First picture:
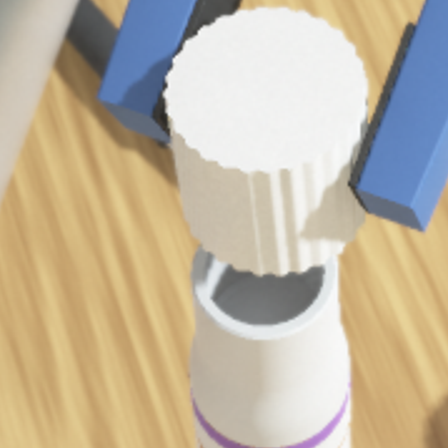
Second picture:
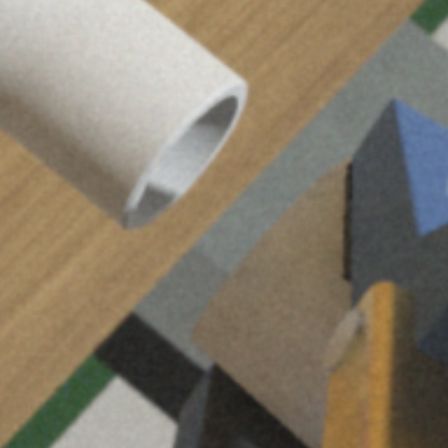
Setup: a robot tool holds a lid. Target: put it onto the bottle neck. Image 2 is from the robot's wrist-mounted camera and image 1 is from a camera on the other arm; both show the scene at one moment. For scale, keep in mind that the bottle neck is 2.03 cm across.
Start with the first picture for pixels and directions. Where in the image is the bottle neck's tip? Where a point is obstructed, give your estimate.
(264, 271)

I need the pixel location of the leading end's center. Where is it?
(276, 193)

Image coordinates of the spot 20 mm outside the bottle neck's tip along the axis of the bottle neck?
(260, 195)

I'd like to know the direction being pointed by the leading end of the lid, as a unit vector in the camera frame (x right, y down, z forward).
[0.02, 0.63, 0.78]

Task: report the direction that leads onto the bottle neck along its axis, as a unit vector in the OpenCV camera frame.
[-0.01, 0.61, 0.80]

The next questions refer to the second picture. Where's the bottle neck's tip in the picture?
(188, 158)

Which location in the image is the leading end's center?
(274, 248)

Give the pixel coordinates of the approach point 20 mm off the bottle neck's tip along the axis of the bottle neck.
(333, 275)

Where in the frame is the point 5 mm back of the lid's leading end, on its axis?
(311, 280)

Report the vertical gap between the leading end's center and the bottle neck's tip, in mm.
13.9

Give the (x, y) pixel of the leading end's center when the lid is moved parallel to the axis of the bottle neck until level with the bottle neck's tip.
(171, 164)

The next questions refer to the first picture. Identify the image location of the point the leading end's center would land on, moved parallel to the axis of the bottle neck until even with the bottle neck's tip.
(278, 245)

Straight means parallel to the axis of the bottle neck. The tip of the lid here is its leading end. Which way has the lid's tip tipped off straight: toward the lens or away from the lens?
Toward the lens, by 2°.

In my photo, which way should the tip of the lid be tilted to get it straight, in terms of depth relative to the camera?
Away from the camera

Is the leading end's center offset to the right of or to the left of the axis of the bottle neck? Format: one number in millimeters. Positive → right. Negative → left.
2.2

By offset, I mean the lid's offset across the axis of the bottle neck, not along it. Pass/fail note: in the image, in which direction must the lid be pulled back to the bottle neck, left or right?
Left

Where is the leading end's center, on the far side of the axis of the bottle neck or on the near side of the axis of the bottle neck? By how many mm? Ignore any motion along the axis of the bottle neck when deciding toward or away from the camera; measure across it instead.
3.9 mm to the far side

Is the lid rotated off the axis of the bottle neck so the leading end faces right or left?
right

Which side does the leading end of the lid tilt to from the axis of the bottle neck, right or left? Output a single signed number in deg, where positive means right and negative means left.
2
